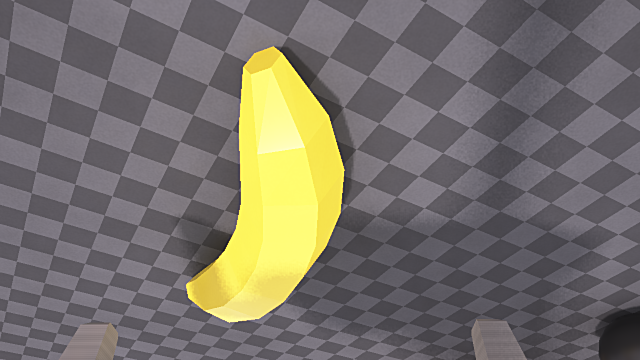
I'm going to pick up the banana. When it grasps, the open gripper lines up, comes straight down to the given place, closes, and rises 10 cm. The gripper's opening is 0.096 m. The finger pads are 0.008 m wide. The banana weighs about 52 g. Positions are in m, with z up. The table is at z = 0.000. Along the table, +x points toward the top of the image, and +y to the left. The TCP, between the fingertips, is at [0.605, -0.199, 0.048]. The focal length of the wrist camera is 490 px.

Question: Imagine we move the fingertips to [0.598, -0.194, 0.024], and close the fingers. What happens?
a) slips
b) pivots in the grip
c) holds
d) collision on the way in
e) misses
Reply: a

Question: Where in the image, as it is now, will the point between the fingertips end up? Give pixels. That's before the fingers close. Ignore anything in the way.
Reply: [279, 266]

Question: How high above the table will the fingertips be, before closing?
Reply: 0.024 m

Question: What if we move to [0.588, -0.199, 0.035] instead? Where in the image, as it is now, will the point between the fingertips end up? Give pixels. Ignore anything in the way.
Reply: [296, 313]

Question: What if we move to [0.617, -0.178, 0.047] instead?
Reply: [206, 302]

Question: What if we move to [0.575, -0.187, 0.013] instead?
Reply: [266, 275]
